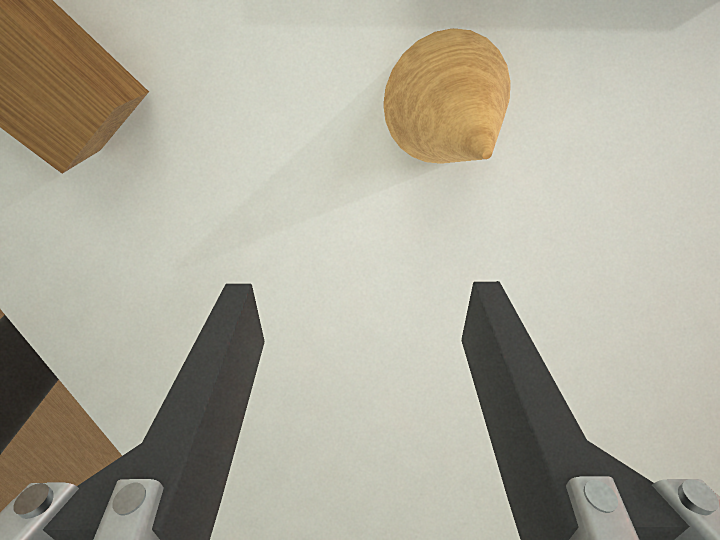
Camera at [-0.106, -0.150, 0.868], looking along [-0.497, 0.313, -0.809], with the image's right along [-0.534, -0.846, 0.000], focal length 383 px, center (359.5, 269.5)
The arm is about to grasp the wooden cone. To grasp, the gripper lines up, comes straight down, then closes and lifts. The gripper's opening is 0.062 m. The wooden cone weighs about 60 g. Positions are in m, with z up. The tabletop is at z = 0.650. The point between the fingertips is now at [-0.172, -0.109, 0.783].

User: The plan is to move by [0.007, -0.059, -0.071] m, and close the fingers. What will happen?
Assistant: It's held firmly, and lifts cleanly.

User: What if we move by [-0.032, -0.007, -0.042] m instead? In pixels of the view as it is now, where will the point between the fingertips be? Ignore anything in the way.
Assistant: [416, 287]

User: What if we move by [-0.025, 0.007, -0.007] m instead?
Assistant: [383, 353]
